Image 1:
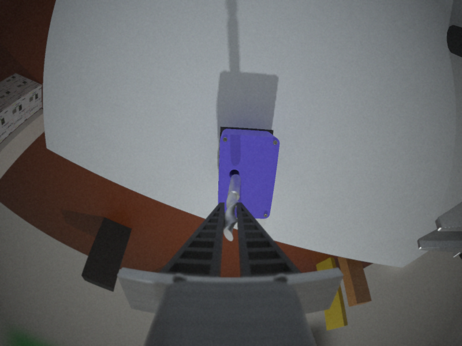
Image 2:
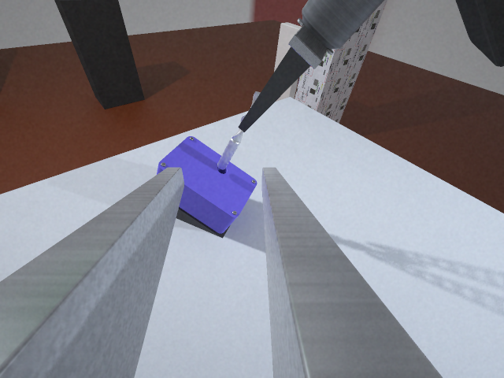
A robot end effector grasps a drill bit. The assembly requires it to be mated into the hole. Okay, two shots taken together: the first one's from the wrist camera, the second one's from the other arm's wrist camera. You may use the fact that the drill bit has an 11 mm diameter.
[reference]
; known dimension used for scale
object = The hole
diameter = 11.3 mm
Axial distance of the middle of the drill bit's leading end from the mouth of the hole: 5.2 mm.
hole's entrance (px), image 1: [234, 174]
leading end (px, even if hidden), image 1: [235, 178]
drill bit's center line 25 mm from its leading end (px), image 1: [234, 187]
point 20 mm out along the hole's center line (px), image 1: [234, 181]
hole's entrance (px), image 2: [222, 169]
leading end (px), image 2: [221, 166]
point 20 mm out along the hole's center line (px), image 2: [228, 159]
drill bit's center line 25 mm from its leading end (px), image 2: [229, 152]
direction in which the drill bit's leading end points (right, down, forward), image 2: [-0.42, 0.56, 0.71]
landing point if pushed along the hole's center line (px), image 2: [219, 169]
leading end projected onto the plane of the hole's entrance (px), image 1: [235, 176]
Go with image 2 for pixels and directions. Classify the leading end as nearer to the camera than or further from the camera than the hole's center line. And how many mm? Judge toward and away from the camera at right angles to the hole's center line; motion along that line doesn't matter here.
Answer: 1.3 mm nearer
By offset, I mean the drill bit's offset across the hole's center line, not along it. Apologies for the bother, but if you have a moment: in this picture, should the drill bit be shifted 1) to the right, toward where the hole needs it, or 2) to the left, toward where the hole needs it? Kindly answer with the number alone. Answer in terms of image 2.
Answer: 1
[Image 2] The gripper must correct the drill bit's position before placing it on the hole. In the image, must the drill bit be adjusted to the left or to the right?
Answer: To the right
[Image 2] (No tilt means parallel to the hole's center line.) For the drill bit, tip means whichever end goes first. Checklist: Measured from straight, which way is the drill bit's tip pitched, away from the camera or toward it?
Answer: The tip is pitched 4.1° toward the camera.
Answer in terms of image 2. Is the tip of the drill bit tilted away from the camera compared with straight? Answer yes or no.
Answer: no
